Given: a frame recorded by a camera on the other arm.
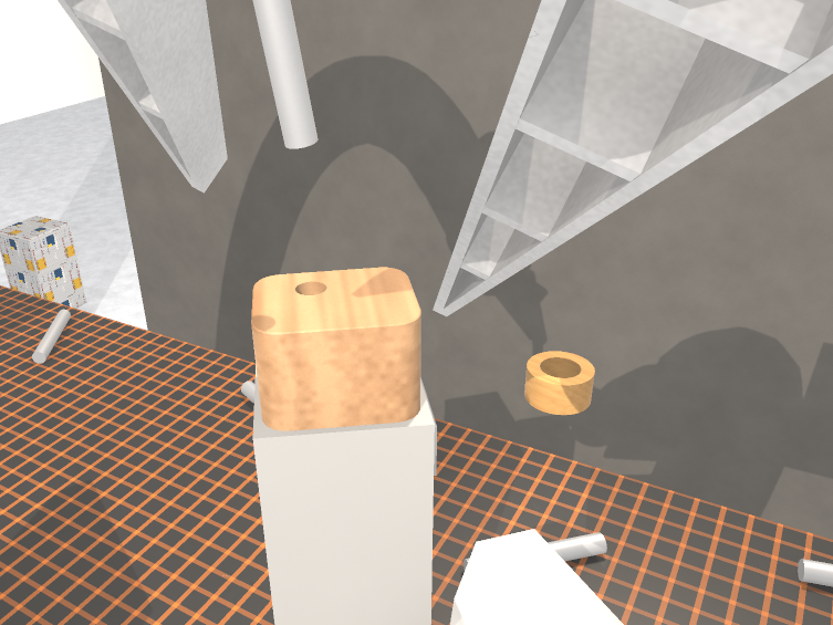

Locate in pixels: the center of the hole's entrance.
(310, 288)
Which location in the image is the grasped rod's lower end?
(301, 142)
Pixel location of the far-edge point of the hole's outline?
(310, 281)
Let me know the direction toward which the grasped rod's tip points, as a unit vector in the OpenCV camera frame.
[0.18, 0.84, 0.51]
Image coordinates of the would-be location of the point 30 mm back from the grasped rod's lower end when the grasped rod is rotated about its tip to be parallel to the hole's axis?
(293, 16)
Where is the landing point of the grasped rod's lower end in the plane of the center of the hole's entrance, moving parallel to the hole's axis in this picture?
(311, 288)
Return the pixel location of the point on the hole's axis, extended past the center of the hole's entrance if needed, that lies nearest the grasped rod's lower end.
(301, 142)
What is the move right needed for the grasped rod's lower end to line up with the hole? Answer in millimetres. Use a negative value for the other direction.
0
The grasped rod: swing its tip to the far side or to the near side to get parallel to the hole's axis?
near side
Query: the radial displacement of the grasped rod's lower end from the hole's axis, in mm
0 mm
